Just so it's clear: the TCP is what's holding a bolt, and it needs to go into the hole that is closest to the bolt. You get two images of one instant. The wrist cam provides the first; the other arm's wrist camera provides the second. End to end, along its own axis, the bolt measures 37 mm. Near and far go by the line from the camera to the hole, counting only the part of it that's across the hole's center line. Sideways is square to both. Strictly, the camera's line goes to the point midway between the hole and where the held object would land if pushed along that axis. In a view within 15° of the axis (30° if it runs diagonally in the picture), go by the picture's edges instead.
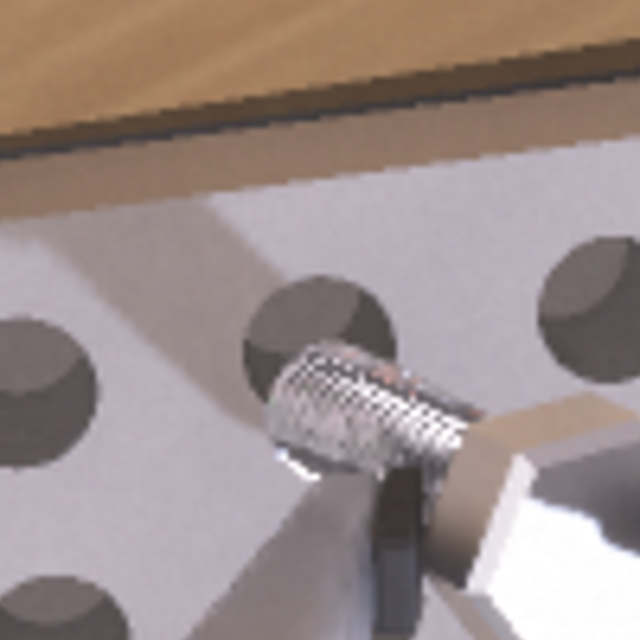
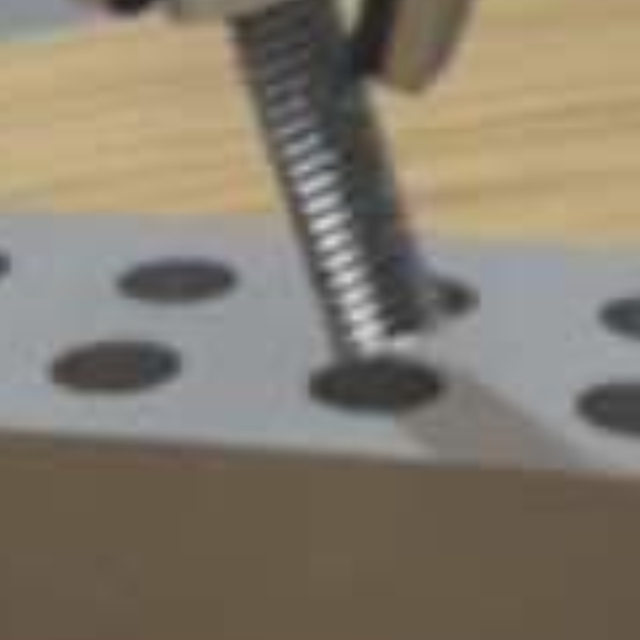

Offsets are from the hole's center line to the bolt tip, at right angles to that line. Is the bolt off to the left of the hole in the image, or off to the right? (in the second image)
It's off to the right.
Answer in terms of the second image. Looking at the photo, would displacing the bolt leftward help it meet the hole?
Yes
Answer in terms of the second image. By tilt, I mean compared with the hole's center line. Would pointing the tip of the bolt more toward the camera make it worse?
Yes
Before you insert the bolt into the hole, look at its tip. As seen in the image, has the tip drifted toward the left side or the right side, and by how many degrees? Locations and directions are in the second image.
The right side, 19 degrees
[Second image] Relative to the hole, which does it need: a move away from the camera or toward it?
toward
